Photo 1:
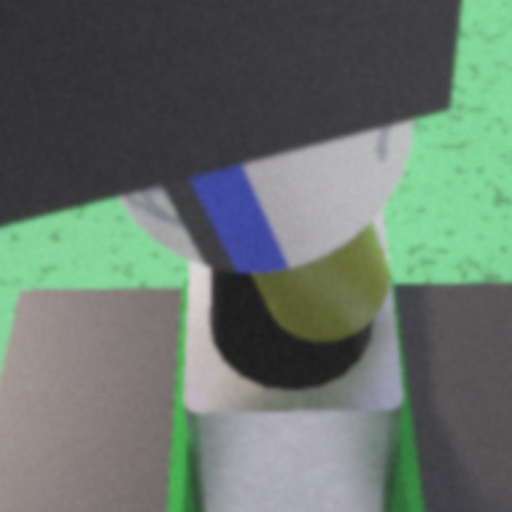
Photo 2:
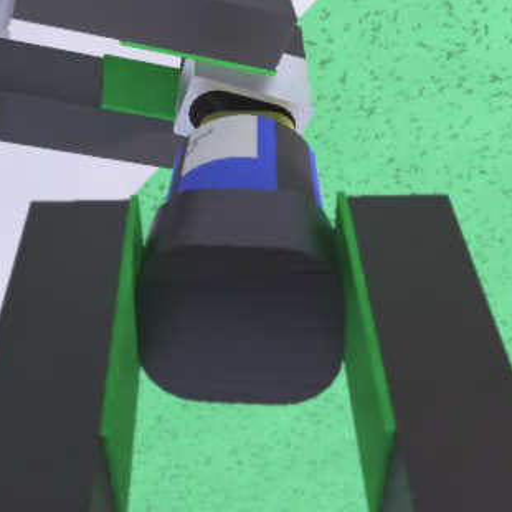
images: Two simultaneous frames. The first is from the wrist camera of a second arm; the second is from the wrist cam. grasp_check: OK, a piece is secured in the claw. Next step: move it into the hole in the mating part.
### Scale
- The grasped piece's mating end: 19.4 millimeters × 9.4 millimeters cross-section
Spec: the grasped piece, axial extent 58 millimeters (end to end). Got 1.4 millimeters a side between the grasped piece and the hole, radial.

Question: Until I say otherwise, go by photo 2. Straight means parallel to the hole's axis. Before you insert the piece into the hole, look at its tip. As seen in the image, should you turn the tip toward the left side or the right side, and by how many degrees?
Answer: The left side, 2 degrees
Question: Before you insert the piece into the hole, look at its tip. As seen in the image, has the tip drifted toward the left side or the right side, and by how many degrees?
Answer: The right side, 2 degrees
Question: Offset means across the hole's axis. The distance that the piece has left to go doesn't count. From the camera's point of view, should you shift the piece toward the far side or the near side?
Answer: The near side
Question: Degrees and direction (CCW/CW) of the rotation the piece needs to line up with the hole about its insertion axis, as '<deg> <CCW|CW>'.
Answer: 19 CW
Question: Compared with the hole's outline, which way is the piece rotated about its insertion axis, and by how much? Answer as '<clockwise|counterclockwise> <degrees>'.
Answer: counterclockwise 19
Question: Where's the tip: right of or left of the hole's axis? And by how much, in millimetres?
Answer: 0.9 mm right
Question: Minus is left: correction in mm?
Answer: -0.9 mm
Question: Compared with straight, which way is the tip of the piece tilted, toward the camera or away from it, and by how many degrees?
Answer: Away from the camera, 15°
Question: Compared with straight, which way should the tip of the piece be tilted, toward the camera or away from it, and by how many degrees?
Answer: Toward the camera, 15°
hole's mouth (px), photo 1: [289, 264]
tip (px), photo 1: [305, 237]
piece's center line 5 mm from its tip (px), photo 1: [290, 201]
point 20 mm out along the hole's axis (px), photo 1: [289, 73]
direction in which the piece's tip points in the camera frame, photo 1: [0.25, 0.67, 0.70]
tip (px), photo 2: [247, 132]
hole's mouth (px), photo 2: [242, 120]
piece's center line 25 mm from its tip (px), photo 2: [244, 194]
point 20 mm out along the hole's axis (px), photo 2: [243, 191]
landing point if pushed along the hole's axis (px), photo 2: [246, 127]
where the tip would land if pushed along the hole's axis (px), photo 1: [305, 250]
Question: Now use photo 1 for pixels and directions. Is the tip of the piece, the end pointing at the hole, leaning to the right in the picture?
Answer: Yes
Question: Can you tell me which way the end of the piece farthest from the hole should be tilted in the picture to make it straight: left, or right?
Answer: Right
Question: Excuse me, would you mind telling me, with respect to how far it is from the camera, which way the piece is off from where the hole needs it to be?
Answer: Too far from the camera
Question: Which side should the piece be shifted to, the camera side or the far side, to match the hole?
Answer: The camera side, 1.5 mm.
